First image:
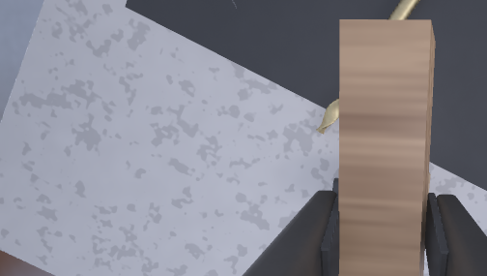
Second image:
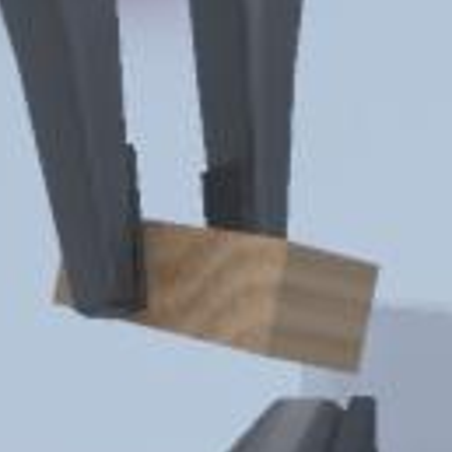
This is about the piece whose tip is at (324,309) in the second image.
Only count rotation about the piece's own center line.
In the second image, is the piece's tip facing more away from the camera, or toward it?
Toward
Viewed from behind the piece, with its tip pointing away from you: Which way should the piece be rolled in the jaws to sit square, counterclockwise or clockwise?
Clockwise
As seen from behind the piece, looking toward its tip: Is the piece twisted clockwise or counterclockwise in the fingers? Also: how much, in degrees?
Counterclockwise, 9°
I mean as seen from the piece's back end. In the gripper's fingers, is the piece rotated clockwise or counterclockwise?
Counterclockwise
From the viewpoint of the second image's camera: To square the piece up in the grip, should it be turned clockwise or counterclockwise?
Counterclockwise
